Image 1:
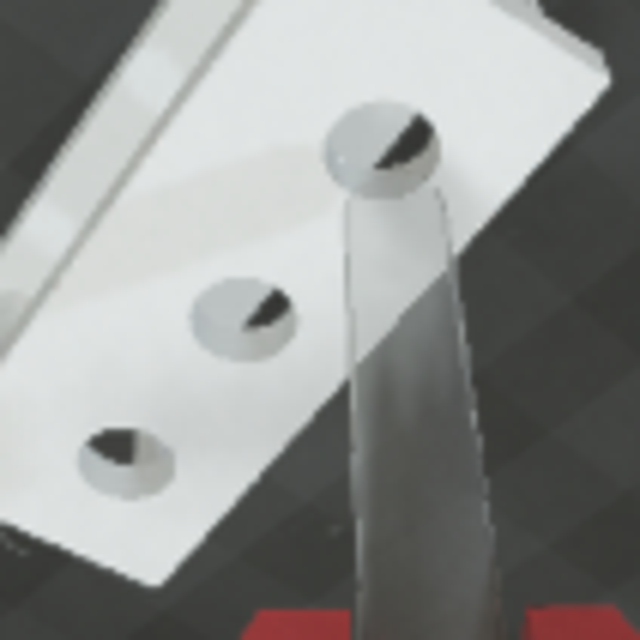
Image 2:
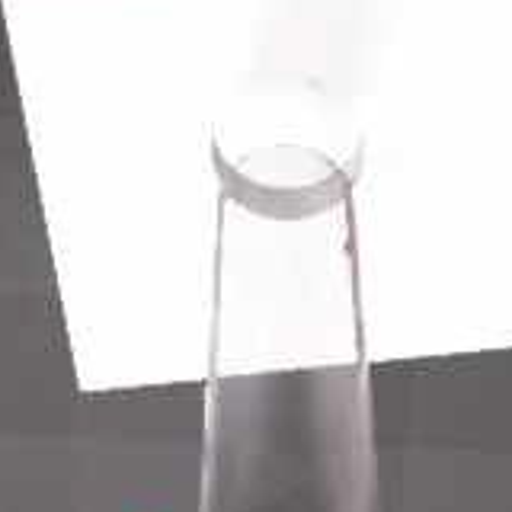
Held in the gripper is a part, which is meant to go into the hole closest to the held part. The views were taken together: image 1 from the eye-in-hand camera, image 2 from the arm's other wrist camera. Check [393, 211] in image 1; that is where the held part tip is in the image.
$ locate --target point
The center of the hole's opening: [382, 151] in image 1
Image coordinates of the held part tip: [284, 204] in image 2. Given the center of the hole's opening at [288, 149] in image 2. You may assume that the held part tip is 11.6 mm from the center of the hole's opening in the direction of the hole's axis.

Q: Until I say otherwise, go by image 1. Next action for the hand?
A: It's lined up and straight, so slide it straight in.
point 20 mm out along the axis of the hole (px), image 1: [391, 259]
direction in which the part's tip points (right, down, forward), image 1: [0.00, -0.64, 0.77]
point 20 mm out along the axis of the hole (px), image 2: [290, 261]
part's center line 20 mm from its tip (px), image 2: [287, 330]
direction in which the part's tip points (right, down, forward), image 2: [0.00, -0.59, 0.80]
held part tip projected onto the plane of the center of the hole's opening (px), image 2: [283, 142]
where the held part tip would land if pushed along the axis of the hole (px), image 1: [388, 152]
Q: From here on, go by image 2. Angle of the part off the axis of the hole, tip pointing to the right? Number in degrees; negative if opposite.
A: 0
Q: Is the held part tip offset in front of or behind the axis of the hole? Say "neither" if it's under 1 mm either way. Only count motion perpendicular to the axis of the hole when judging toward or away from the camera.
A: neither
